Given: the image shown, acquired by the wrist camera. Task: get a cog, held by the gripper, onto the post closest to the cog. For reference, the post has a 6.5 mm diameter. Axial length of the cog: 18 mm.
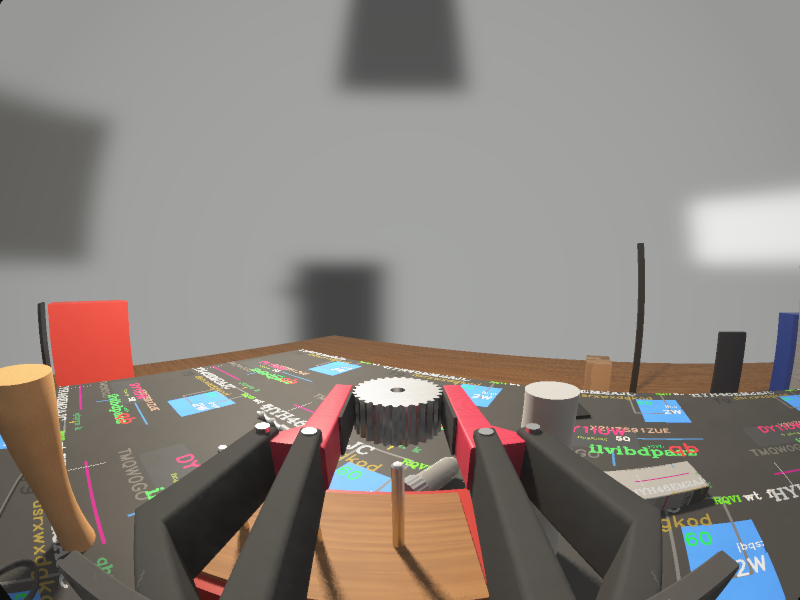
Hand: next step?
It's lined up and straight, so push it straight on.

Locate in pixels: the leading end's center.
(397, 426)

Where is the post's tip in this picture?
(397, 464)

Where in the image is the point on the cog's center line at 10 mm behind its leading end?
(397, 406)

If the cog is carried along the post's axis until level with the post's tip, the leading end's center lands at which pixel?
(397, 464)

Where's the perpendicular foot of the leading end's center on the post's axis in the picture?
(397, 426)

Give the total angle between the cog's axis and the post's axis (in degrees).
0.1°
